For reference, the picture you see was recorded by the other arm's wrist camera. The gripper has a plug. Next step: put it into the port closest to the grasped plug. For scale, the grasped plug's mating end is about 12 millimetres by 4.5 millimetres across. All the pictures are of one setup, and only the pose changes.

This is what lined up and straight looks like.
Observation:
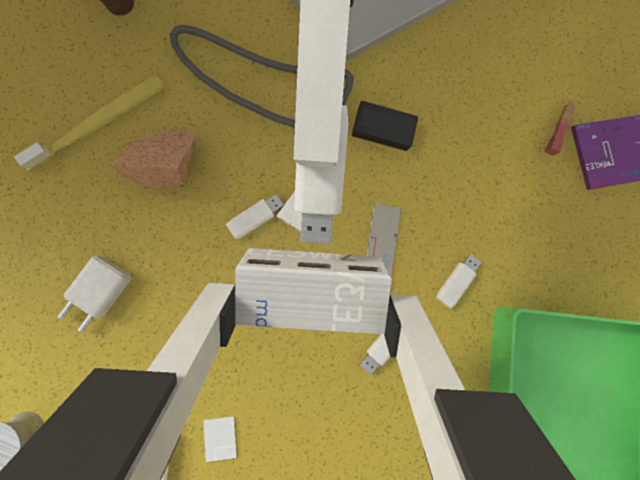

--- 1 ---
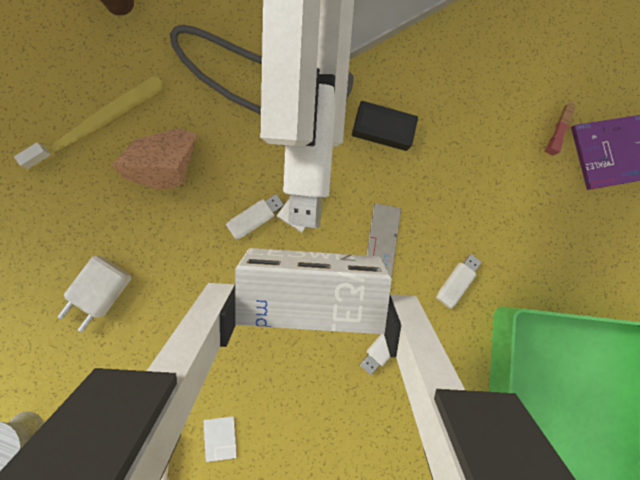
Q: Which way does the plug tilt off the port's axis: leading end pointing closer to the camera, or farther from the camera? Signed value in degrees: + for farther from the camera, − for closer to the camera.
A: -3
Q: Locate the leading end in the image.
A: (304, 225)
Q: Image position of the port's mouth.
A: (314, 265)
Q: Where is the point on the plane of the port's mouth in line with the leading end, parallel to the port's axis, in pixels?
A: (302, 264)
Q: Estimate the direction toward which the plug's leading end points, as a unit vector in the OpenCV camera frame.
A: [-0.07, 0.97, 0.22]
